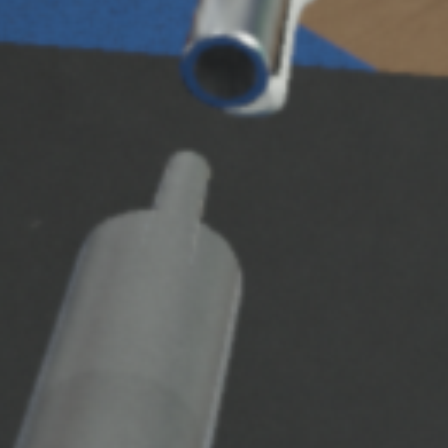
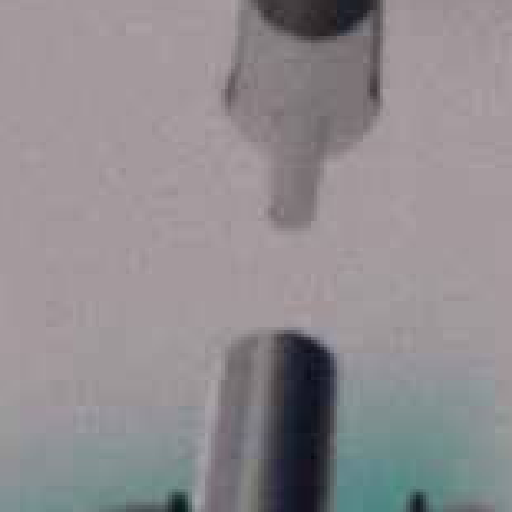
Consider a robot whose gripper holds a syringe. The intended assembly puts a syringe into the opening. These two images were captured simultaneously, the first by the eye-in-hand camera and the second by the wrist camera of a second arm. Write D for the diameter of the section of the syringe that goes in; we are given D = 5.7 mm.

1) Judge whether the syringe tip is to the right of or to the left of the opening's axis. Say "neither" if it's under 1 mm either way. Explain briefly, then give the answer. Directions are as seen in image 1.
Tip at [188, 169], opening at [225, 71]
Gap along the axis ≈ 21.0 mm
Pushed straight in, it lands at [213, 71]
Its miss has a component of 11.5 px to the left
Scale that way ≈ 8.41 px/mm
Offset = 11.5 / 8.41 = 1.4 mm
=> Left
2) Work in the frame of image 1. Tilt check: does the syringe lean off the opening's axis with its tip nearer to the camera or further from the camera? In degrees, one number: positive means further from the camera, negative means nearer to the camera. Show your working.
Tip at [188, 169]
30 mm back along its center line: [142, 342]
If it were straight, that would be at [143, 342]
The difference has a component of 0.0 px nearer to the camera
At about 8.03 px/mm, that's 0.0 / 8.03 = 0.0 mm
Its rear end leans asin(0.0 / 30) = 0° that way
=> 0
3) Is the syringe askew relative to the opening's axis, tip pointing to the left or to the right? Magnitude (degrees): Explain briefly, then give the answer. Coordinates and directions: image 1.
Tip at [188, 169]
30 mm back along its center line: [142, 342]
If it were straight, that would be at [143, 342]
The difference has a component of 0.6 px to the left
At about 10.49 px/mm, that's 0.6 / 10.49 = 0.1 mm
Its rear end leans asin(0.1 / 30) = 0° that way
=> 0°
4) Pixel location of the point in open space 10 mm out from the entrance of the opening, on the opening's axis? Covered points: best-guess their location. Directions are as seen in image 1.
[214, 116]
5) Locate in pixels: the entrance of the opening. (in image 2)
[277, 372]
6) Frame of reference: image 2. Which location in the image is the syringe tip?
[290, 213]
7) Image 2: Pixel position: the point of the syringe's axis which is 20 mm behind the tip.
[303, 98]
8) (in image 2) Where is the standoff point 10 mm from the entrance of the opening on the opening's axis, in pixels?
[285, 298]
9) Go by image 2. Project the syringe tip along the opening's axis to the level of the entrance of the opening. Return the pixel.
[275, 361]
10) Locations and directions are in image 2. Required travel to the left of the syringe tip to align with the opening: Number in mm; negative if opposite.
-0.3
